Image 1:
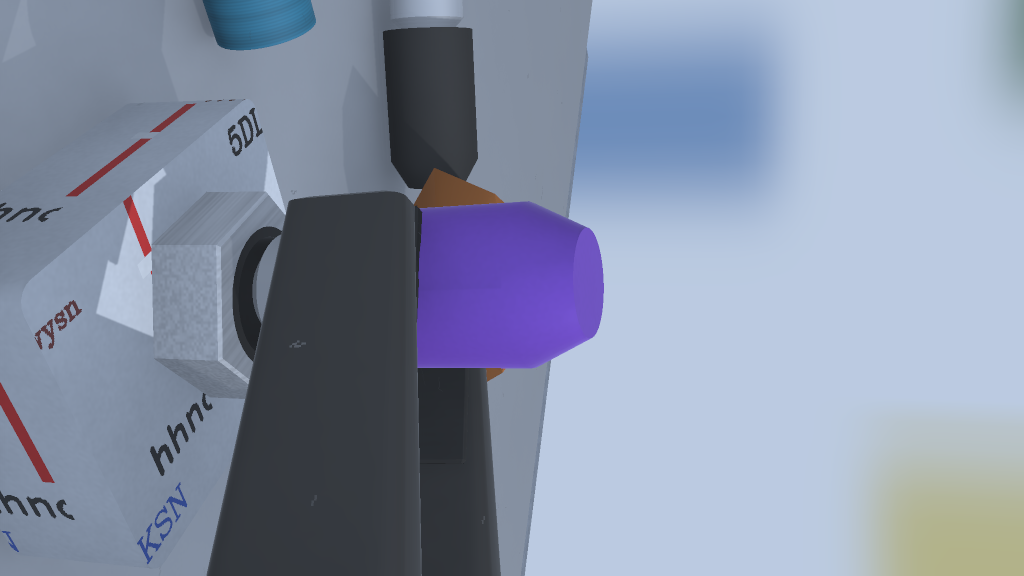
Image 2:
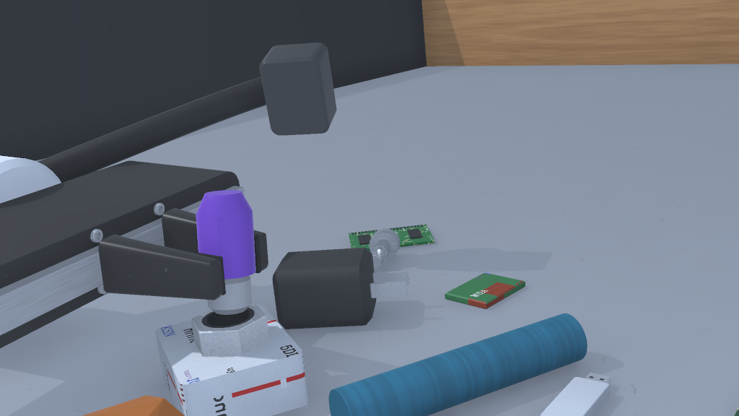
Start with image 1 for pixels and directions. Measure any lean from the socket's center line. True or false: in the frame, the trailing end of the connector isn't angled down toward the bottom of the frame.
True
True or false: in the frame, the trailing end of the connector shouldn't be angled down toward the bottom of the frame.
False
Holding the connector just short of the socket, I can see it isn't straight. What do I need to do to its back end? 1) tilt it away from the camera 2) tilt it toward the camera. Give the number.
1
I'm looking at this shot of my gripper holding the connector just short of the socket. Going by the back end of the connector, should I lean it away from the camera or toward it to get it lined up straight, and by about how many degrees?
Away from the camera, 7°
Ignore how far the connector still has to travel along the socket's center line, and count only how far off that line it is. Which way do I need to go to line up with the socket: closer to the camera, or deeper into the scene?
Deeper into the scene.
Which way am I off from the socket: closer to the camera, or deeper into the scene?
Closer to the camera.
